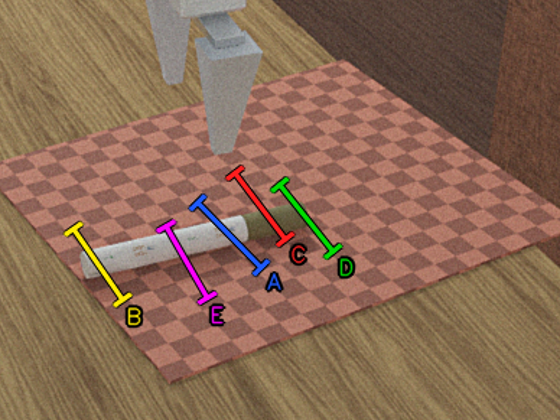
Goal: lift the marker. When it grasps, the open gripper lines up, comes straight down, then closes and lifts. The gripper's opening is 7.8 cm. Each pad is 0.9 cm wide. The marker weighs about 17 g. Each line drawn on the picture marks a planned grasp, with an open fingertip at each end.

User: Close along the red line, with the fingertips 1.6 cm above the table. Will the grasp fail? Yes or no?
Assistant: Yes
